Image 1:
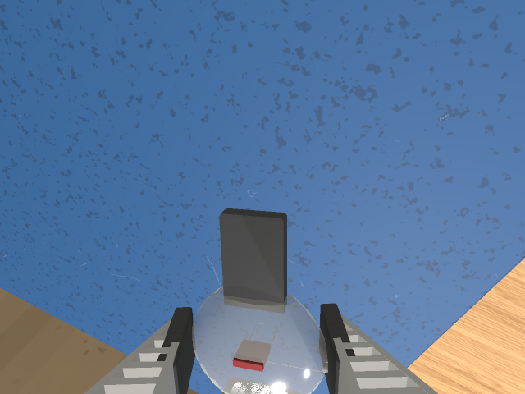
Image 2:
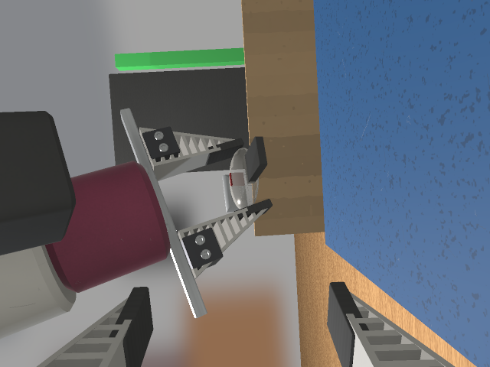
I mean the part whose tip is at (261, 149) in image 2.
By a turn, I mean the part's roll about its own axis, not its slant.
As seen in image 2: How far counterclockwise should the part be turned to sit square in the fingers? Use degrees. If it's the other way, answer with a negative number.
16.6
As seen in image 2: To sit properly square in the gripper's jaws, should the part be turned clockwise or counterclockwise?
Counterclockwise
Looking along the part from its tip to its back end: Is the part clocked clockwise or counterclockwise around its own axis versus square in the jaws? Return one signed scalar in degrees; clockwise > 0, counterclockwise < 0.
16.6
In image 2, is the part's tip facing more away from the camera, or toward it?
Toward
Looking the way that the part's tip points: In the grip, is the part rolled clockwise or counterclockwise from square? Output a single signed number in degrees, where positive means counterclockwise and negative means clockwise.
16.6
